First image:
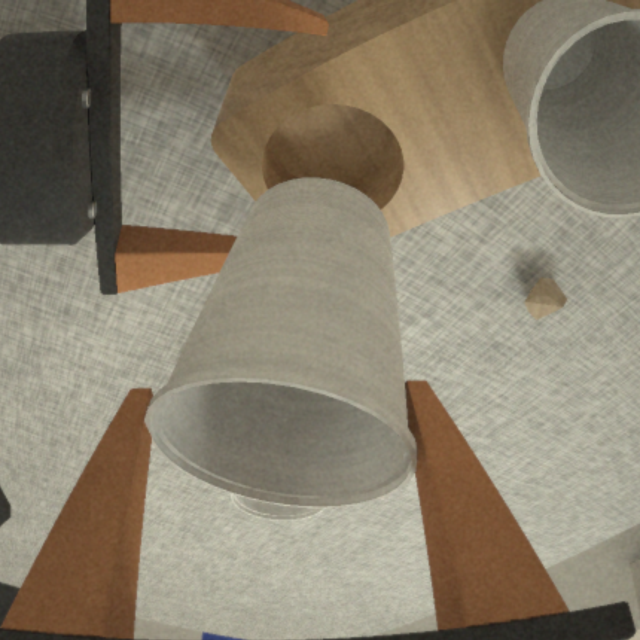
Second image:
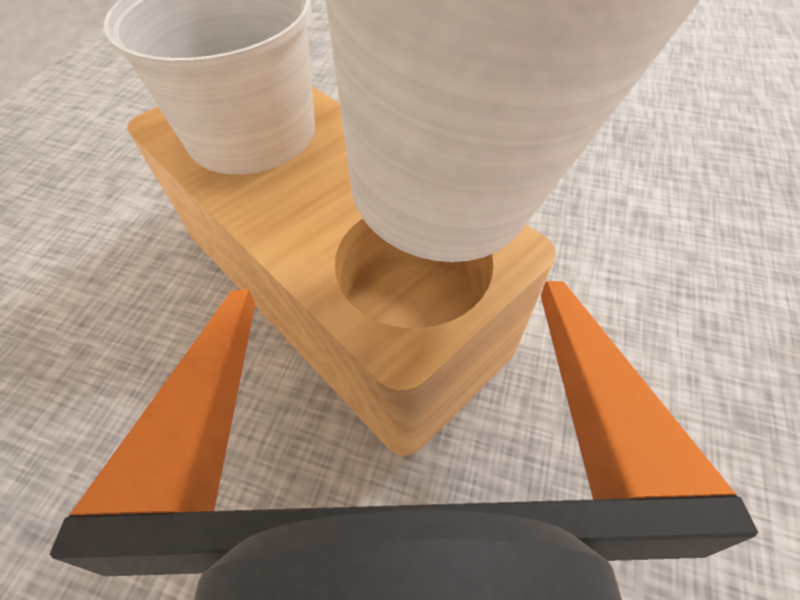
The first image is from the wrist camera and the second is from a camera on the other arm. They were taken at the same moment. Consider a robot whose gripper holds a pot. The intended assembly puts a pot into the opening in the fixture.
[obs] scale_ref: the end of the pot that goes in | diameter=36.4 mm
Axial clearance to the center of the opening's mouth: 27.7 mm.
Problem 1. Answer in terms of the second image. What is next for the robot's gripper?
Swing the pot's back end 7° left and 5° to the far side, pivoting on its leading end. Move the pot 6 mm left and 3 mm to the far side. Then slide it straight in.
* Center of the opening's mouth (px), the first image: (333, 168)
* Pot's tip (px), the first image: (317, 235)
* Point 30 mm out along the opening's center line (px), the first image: (336, 226)
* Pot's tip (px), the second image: (441, 186)
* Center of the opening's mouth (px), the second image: (413, 259)
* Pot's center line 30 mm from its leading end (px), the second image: (480, 40)
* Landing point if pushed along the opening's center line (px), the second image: (435, 270)
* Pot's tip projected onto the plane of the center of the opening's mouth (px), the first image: (317, 181)
